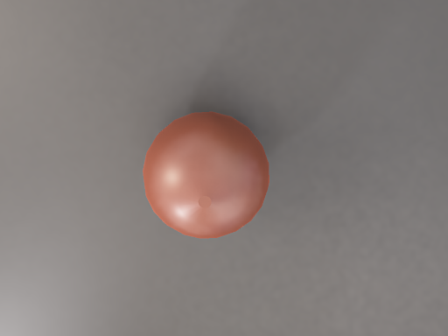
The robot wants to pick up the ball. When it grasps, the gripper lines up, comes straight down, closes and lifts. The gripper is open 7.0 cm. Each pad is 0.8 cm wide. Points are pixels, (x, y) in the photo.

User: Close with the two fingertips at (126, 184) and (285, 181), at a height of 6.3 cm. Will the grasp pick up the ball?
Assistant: No
